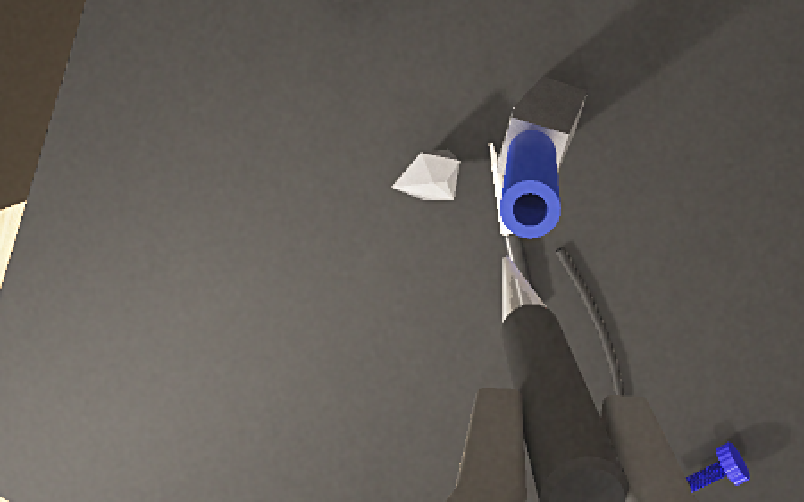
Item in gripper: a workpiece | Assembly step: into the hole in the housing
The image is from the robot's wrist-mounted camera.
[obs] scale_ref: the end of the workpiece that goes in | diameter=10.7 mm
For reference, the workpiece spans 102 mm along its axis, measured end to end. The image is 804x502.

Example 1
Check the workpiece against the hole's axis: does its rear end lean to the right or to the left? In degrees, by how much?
Right, 8 degrees
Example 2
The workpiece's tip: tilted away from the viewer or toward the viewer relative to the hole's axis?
Away
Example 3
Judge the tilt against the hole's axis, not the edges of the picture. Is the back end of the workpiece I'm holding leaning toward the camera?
Yes.
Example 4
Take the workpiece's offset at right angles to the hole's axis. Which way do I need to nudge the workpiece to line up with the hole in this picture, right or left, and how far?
Right, 6 mm
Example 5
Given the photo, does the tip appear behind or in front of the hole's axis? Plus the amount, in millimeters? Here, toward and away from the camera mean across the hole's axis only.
In front, 3 mm
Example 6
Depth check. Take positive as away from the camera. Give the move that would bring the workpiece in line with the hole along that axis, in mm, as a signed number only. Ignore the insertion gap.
+3
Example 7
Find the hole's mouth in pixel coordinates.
(530, 209)
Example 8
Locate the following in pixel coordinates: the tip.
(506, 260)
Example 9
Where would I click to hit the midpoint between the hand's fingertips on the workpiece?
(560, 421)
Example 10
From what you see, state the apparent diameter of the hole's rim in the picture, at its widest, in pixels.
35 px
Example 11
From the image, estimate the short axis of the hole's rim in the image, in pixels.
33 px
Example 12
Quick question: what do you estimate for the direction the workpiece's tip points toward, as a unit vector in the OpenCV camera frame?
[-0.10, -0.27, 0.96]
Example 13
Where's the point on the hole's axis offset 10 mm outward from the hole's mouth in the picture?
(529, 220)
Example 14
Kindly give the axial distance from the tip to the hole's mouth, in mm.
47 mm
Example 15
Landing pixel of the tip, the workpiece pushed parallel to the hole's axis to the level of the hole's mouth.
(512, 201)
